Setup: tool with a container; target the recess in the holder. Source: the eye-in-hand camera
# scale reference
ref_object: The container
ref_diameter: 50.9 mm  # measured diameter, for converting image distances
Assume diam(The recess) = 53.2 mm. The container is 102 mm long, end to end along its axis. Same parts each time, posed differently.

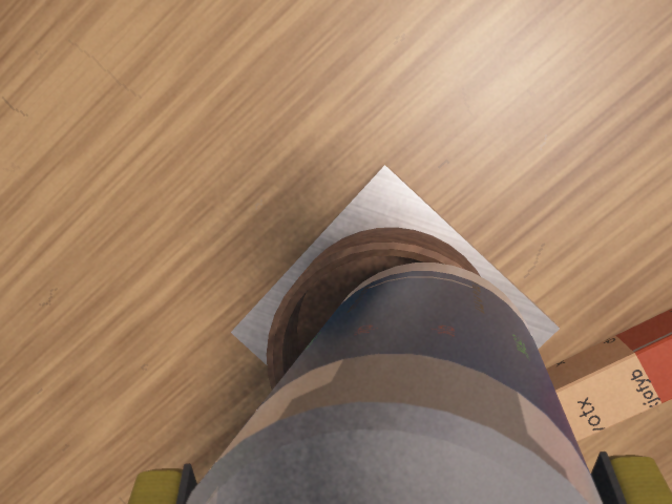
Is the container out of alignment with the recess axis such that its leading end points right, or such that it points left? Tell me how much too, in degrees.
4° right
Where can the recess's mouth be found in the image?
[386, 363]

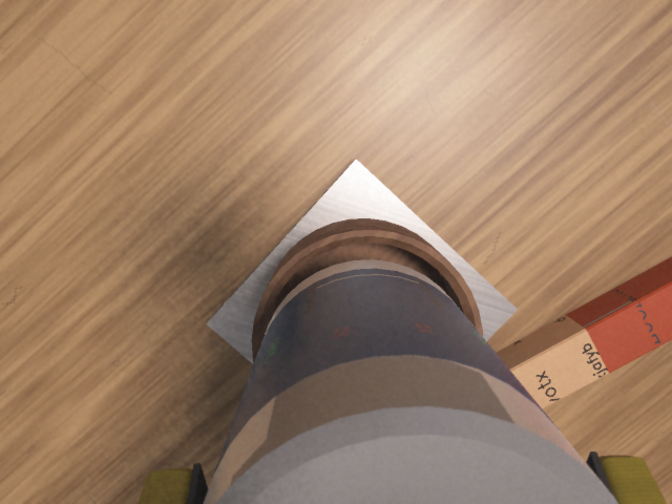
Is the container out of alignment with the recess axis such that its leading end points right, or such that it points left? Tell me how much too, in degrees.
0°
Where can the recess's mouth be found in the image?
[367, 344]

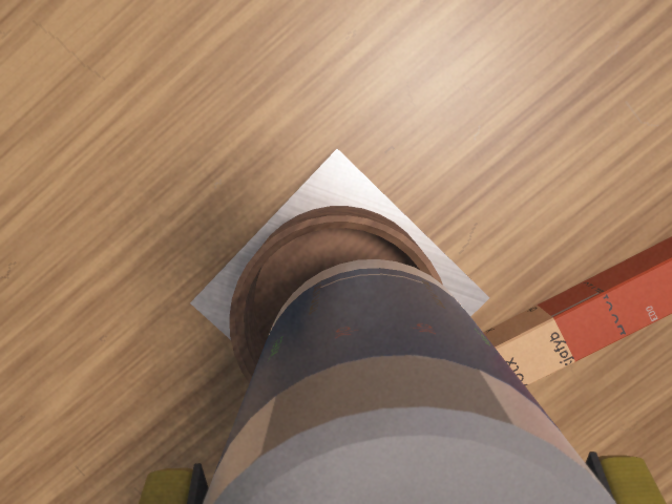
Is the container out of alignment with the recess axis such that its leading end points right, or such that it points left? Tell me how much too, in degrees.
0°
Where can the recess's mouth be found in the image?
[339, 325]

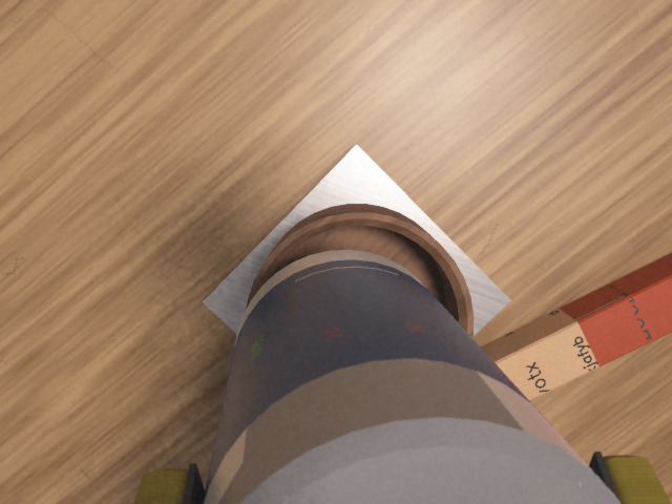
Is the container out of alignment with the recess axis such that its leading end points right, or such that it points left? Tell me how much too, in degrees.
5° left
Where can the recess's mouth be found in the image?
[359, 326]

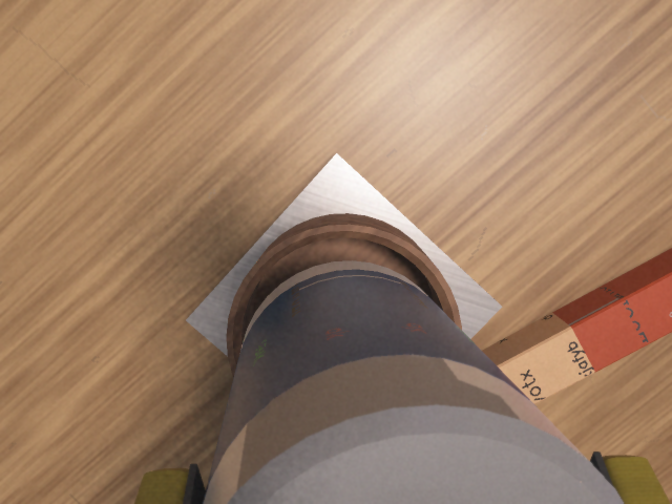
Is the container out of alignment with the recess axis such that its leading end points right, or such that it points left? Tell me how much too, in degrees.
5° left
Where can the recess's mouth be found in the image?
[344, 341]

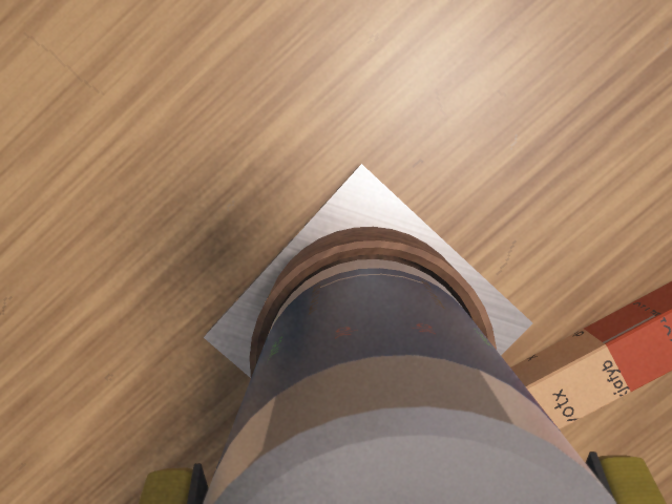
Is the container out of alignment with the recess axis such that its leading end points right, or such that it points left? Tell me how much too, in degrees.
0°
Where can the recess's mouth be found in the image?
[373, 362]

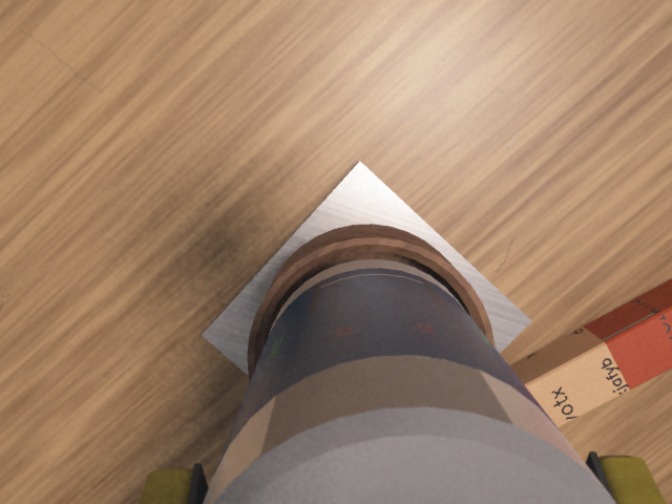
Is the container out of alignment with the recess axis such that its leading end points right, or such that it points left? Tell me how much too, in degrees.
0°
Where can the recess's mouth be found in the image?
[371, 360]

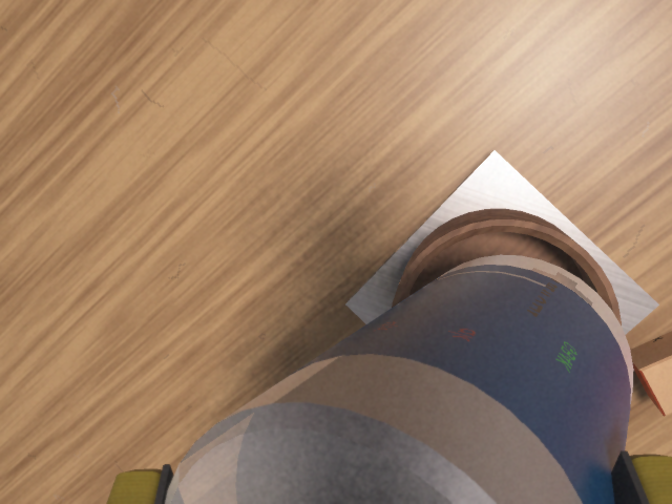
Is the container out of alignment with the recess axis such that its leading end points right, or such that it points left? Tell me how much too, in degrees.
17° right
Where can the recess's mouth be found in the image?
[501, 330]
